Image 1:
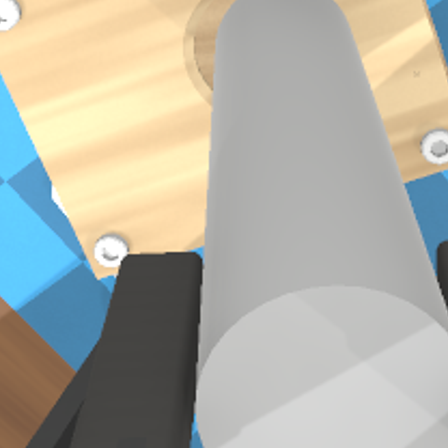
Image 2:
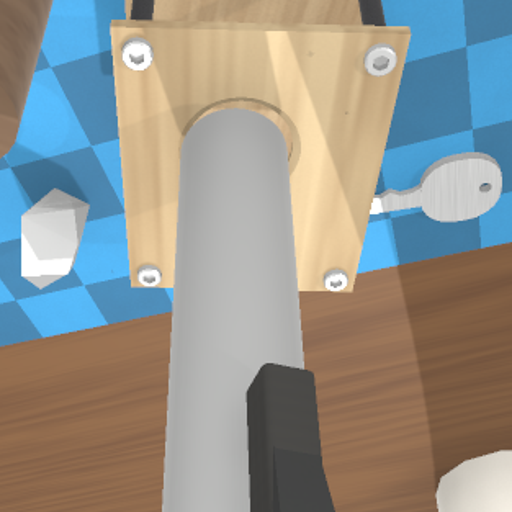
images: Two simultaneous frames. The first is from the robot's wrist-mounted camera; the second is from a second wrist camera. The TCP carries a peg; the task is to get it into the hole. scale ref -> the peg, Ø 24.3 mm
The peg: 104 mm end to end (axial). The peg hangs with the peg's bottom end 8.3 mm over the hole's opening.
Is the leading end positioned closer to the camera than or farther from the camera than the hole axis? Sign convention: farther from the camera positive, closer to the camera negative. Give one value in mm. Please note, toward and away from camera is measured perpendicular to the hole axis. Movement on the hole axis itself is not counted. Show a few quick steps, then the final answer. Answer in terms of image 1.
Image 1: leading end at (284, 48), hole at (261, 50)
Image 2: leading end at (233, 156), hole at (239, 151)
Let g be the gap along the axis, d the offset away from image 1's camera, and s the offset to the right in image 1
s ≈ 4.0 mm
In image 1 it looks -0.7 mm out along the axis: 0.32 g + 0.95 d - 0.03 s = -0.7
In image 2 it looks 1.1 mm out along the axis: 0.61 g + 0.34 d - 0.71 s = 1.1
Solving: g = 8.4 mm, d = -3.4 mm
=> -3.4

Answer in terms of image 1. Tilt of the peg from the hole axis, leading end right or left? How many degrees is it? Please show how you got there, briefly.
Leading end at (284, 48)
50 mm back along its center line: (299, 161)
If it were straight, that would be at (282, 166)
The difference has a component of 16.9 px right
At about 7.48 px/mm, that's 16.9 / 7.48 = 2.3 mm
Its rear end leans asin(2.3 / 50) = 3° that way, so its leading end points left
=> left, 3°

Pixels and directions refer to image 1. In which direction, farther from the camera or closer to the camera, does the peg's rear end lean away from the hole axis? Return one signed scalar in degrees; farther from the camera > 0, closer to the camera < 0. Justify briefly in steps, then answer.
If it were straight, the peg would be seen about 18° from end-on
It's seen about 18° from end-on
Its rear end leans 18 - 18 = 0°
=> 0

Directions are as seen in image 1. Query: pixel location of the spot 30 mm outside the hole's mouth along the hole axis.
(257, 110)

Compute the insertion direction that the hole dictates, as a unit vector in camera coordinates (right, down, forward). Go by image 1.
[0.03, -0.34, 0.94]

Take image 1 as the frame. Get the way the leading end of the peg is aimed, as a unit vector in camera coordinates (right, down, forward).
[-0.02, -0.33, 0.94]

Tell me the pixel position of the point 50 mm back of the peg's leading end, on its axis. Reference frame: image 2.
(235, 313)

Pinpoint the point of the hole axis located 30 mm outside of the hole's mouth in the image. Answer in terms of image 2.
(240, 239)

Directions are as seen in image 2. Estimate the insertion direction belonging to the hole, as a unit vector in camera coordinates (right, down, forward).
[0.02, -0.82, 0.58]

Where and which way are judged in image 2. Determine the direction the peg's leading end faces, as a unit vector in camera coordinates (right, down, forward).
[0.01, -0.79, 0.62]

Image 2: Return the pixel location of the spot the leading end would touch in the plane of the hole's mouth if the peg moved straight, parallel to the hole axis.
(233, 133)

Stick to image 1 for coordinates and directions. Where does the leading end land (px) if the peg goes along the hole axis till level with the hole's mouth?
(284, 33)

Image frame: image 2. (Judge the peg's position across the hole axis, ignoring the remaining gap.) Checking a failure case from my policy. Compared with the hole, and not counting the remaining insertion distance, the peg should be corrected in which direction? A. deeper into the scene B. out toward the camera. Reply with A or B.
A

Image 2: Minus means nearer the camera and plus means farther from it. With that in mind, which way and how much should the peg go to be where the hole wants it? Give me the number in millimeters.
+5.1 mm
